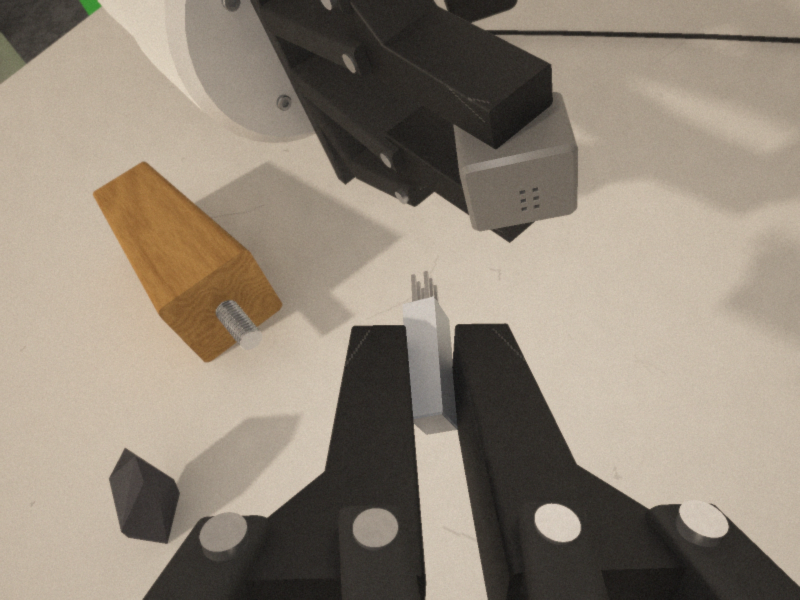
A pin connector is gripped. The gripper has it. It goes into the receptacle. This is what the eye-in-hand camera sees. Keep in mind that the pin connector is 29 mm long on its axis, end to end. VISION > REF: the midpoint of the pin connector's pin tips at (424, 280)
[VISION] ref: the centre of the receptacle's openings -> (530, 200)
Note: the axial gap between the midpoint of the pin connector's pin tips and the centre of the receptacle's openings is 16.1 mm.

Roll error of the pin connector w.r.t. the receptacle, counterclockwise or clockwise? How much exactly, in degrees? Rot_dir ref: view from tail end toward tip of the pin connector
Counterclockwise, 8 degrees
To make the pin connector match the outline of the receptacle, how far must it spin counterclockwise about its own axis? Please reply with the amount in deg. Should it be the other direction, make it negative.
-8
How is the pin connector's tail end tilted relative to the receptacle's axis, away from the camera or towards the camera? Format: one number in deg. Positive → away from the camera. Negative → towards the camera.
0
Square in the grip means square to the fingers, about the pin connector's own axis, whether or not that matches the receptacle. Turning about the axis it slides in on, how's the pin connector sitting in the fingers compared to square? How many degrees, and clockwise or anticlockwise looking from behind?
24 degrees anticlockwise
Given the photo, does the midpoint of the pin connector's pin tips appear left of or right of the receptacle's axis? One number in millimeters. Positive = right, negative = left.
-22.6
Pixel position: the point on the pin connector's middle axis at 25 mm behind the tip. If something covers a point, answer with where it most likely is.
(432, 402)
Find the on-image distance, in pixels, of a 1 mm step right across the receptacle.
5.1
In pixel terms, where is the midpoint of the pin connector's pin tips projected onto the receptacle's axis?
(543, 263)
